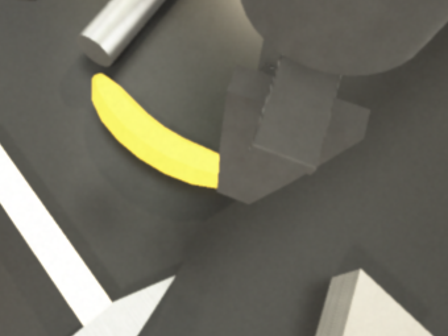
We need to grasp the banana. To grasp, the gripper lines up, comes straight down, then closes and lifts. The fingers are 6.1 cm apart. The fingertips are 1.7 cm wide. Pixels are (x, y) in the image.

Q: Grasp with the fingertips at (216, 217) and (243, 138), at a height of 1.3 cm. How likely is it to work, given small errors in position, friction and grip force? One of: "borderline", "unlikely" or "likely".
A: borderline
